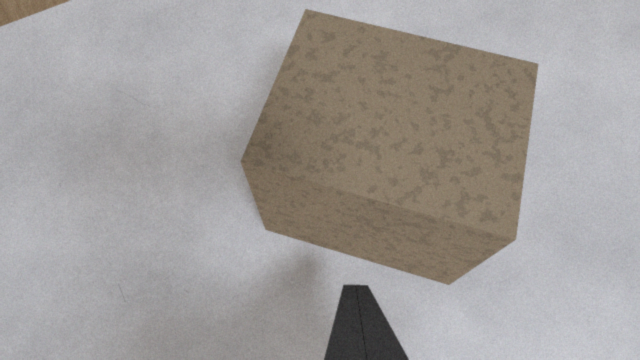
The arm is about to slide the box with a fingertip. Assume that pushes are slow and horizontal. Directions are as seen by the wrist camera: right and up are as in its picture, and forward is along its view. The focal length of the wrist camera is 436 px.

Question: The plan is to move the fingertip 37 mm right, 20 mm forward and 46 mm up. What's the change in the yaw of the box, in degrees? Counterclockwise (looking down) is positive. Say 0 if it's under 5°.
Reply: 37

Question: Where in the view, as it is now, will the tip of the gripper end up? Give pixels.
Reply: [457, 145]

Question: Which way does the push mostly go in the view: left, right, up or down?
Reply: up

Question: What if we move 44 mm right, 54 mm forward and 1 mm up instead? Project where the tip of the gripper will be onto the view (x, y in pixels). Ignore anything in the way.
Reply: [448, 259]

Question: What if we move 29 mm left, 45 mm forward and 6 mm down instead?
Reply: [271, 281]

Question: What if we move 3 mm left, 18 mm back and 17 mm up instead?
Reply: [347, 246]

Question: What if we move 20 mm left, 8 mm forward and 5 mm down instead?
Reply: [289, 306]

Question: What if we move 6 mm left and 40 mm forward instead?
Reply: [331, 268]

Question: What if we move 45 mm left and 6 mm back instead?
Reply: [194, 302]
